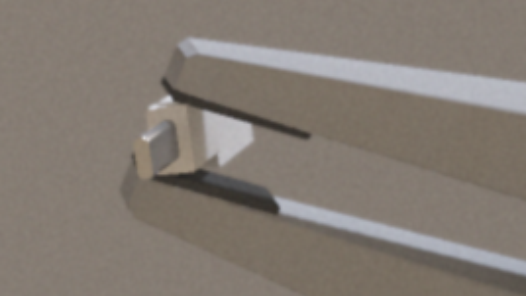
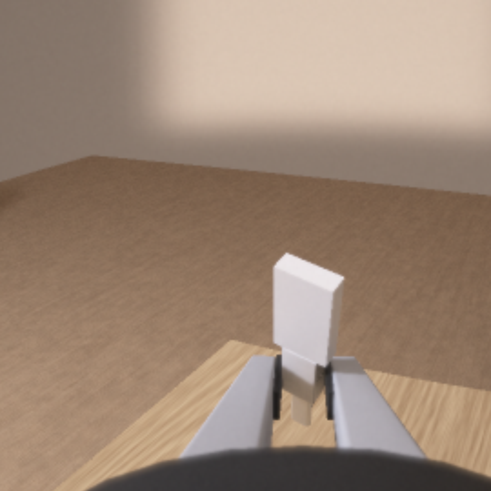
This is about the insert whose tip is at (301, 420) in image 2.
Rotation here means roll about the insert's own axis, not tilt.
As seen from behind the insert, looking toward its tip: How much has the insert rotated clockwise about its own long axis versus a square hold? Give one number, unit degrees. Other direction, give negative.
30
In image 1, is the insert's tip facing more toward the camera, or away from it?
Toward
